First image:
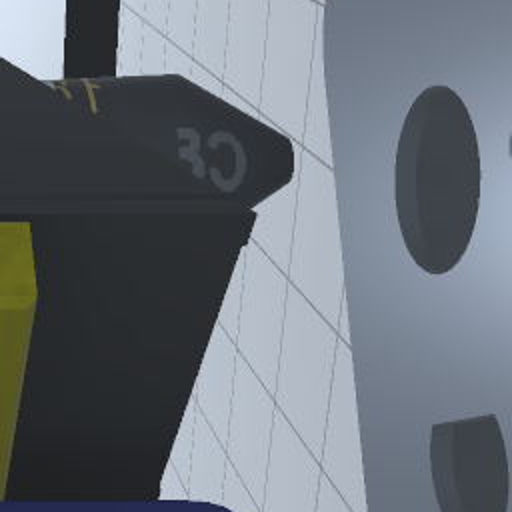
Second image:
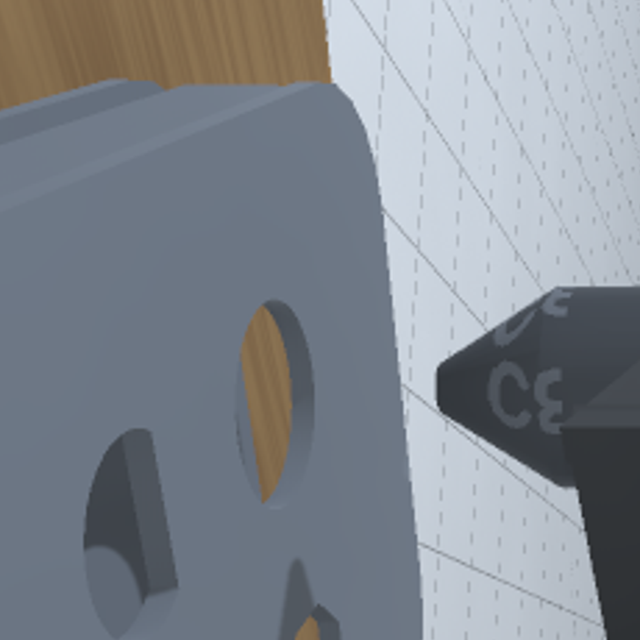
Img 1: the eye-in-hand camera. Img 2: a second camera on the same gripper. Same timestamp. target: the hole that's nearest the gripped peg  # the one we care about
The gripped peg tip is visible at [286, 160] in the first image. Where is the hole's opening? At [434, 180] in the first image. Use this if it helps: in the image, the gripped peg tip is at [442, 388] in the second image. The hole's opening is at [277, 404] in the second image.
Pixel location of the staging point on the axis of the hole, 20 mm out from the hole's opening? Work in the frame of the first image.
[235, 184]
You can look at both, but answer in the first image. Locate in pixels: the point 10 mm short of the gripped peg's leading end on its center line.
[187, 164]
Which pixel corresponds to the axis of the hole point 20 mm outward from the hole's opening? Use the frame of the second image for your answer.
[498, 408]
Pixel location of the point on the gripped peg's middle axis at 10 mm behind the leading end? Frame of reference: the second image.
[550, 387]
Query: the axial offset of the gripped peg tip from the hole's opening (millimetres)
14.3 mm
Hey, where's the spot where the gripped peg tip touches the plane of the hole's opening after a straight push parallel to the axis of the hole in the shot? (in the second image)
[286, 385]
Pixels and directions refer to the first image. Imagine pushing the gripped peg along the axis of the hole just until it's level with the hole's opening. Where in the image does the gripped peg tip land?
[427, 157]
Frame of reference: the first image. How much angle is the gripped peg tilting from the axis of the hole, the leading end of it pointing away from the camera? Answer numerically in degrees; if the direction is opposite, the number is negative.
-1
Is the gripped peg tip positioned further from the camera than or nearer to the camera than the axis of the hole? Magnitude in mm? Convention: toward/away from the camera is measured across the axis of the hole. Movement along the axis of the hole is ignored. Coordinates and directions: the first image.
Further, 1.6 mm
